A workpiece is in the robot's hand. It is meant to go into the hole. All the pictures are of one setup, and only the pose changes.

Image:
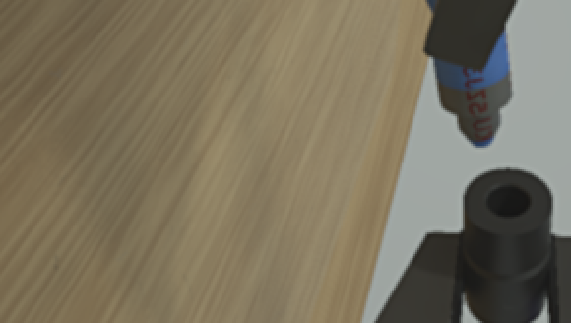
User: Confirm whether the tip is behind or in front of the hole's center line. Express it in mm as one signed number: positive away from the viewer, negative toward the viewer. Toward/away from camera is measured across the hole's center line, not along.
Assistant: +0.1

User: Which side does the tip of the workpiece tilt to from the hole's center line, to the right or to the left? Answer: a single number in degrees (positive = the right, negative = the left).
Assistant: +6.1
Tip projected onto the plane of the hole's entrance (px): (482, 199)

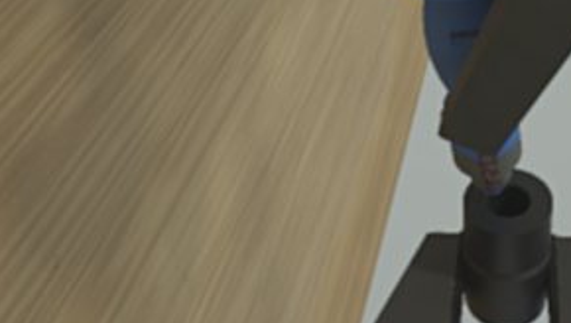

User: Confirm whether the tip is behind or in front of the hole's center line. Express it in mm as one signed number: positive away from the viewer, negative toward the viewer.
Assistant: +1.4

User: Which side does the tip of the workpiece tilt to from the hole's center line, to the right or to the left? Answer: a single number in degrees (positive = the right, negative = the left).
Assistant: +5.8
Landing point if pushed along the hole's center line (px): (492, 192)

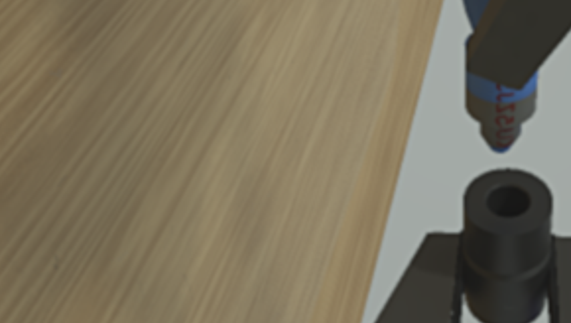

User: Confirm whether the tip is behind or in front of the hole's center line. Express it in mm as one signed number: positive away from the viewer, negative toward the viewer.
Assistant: +2.7

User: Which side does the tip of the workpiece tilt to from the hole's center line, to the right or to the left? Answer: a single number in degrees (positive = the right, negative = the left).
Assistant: -0.1
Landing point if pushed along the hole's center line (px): (499, 186)

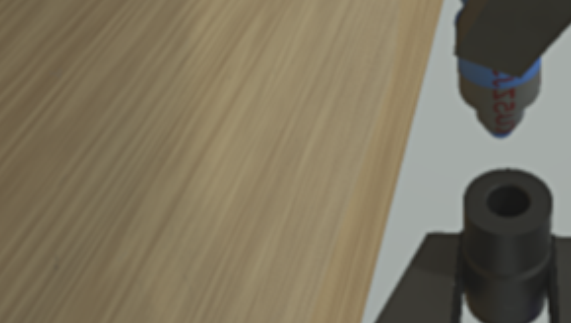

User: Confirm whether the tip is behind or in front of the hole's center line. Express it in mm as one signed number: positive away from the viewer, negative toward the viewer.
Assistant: -7.0

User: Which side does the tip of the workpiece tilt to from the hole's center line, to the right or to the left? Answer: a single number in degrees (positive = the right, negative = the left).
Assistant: +1.4
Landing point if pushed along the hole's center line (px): (498, 235)

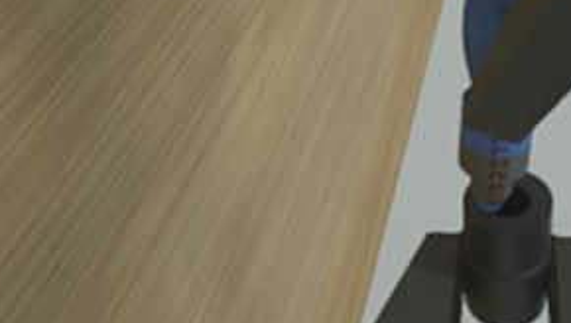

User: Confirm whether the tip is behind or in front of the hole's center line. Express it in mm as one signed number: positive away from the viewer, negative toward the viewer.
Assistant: -2.8

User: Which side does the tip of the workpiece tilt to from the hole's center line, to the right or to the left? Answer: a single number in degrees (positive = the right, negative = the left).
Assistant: -4.0
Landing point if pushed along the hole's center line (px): (489, 213)

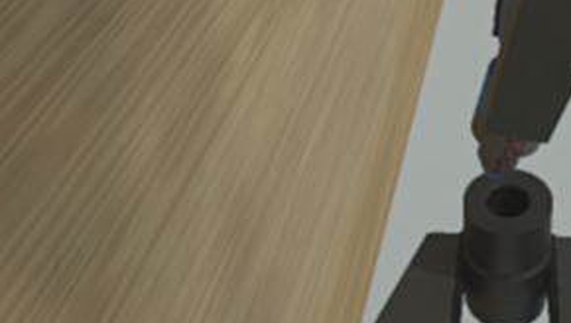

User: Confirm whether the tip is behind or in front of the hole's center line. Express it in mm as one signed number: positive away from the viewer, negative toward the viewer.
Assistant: -0.8

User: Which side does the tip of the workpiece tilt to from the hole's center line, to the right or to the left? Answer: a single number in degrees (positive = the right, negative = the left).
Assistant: -13.3
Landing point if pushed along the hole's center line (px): (492, 203)

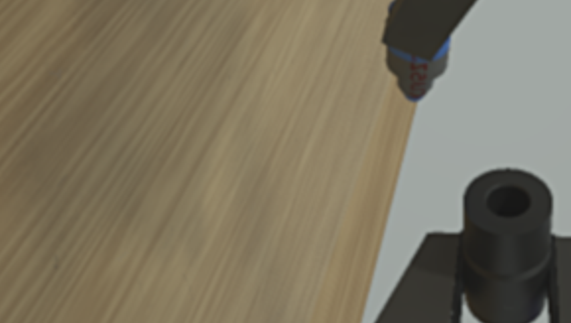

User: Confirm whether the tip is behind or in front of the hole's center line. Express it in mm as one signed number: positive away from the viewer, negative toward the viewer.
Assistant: +21.7

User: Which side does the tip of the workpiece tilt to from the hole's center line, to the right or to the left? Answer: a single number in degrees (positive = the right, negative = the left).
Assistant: -6.3
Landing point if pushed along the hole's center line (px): (414, 108)

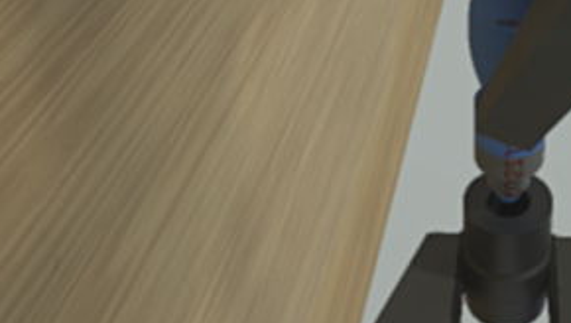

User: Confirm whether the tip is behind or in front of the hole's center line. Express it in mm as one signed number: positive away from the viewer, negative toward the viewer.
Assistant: 0.0

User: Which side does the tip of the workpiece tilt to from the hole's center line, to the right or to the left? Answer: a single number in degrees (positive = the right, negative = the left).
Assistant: 0.0
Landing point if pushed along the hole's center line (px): (508, 200)
